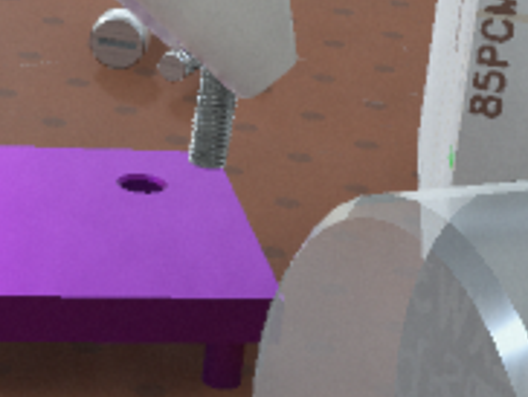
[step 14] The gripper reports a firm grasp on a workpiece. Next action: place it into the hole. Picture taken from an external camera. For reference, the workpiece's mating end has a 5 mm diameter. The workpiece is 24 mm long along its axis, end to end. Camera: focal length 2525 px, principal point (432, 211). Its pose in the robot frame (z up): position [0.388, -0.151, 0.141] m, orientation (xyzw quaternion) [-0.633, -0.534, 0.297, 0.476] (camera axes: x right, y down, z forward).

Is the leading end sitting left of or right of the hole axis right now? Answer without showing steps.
right
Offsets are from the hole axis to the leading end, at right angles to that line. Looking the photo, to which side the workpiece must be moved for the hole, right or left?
Left
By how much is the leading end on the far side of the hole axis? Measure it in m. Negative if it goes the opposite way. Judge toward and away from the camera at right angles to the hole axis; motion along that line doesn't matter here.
-0.0190
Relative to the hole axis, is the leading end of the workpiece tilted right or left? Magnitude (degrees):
3.1° left
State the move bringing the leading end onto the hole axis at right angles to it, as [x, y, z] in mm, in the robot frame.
[-20.2, -4.1, 0.0]
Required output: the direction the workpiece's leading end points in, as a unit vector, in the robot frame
[0.02, -0.06, -1.00]
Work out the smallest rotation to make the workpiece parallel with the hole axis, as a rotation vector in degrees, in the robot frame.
[3, 1, 0]
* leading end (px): (206, 162)
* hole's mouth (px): (141, 183)
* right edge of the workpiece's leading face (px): (225, 165)
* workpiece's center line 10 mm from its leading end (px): (219, 88)
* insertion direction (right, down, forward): [-0.13, 0.92, 0.37]
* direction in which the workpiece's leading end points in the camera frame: [-0.18, 0.92, 0.34]
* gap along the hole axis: 0.0113 m
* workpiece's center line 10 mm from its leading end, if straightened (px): (214, 88)
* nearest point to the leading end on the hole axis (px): (149, 104)
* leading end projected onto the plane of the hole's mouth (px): (197, 245)
